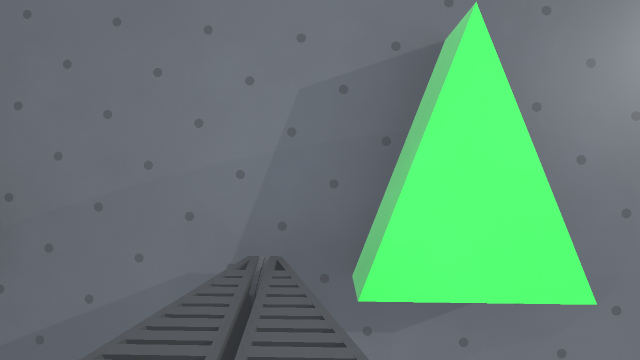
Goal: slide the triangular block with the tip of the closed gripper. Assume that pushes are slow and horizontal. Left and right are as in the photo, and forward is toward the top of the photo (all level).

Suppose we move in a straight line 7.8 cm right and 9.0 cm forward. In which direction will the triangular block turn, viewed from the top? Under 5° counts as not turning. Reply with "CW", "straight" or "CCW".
CW
